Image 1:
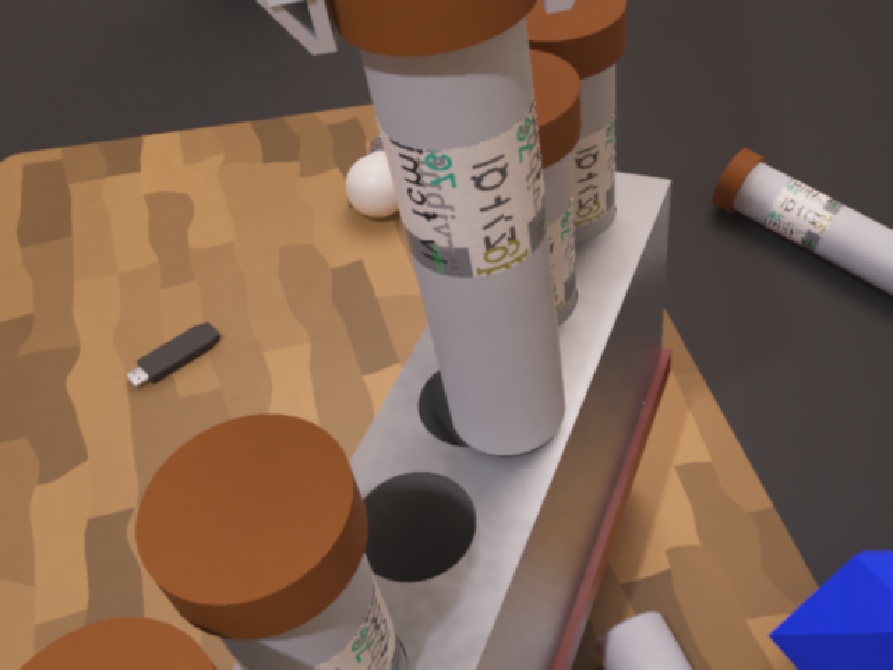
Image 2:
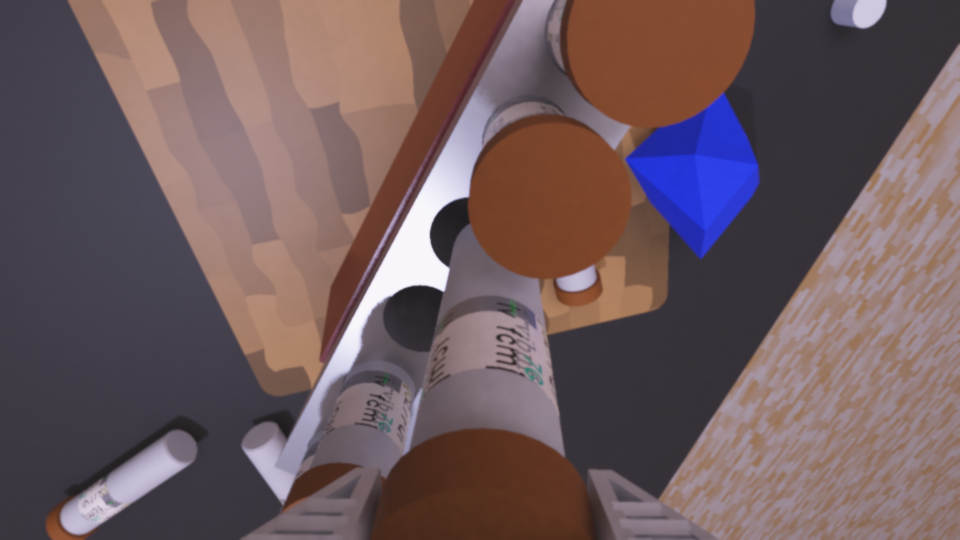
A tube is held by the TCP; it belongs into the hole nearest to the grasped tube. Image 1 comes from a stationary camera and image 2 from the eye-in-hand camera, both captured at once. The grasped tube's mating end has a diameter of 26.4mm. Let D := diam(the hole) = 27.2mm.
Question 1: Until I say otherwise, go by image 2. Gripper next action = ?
Shift the tube 8 mm left and 5 mm closer to the camera. Then slide it straight in.
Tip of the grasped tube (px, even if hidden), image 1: [508, 410]
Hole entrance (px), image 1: [474, 400]
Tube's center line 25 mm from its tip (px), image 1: [495, 338]
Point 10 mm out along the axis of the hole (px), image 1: [469, 373]
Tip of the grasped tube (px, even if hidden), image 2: [493, 254]
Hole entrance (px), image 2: [470, 236]
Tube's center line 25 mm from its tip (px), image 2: [492, 287]
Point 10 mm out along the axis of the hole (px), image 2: [469, 248]
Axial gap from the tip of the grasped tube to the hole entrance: 1 mm
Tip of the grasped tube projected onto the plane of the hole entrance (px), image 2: [493, 252]
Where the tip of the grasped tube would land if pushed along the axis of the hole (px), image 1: [509, 413]
